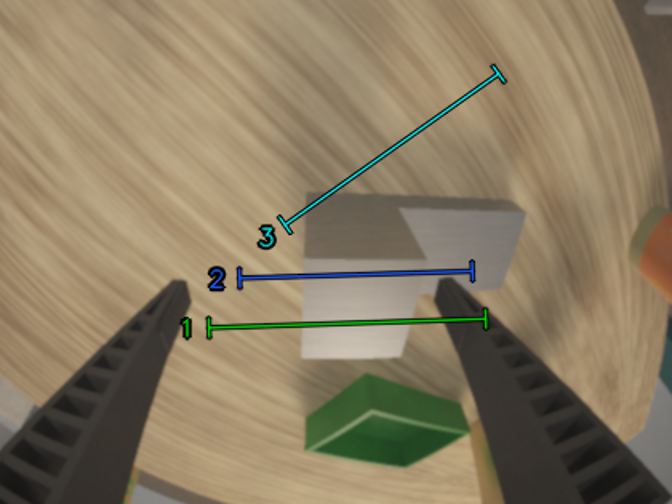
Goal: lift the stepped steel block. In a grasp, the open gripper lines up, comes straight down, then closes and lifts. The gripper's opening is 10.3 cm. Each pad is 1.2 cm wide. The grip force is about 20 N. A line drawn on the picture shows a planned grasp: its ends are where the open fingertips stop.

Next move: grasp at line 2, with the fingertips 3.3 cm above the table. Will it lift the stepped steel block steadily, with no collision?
Yes.
